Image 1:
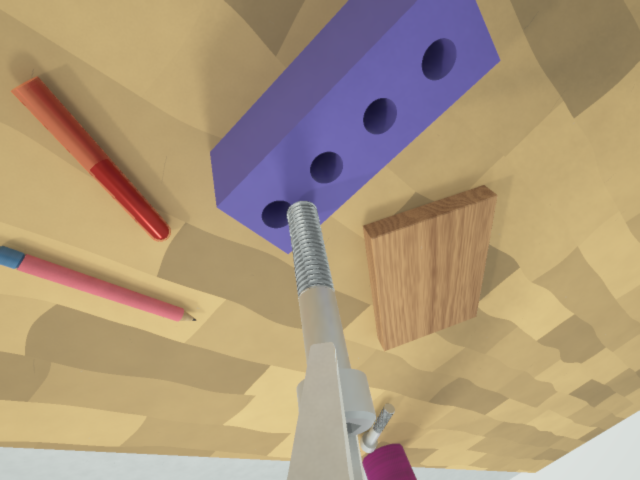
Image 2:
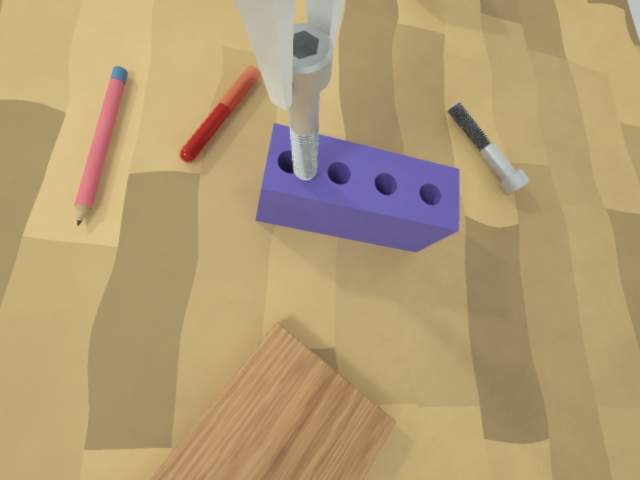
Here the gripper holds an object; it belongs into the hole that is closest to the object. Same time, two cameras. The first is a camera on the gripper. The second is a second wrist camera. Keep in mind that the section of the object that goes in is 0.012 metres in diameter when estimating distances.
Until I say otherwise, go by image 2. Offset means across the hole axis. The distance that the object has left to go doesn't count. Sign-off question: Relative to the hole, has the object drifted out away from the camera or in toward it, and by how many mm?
In toward the camera, 3.2 mm
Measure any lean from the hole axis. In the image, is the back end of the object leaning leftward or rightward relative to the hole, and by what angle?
Leftward, 11°
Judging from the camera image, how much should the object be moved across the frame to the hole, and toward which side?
8.6 mm toward the left
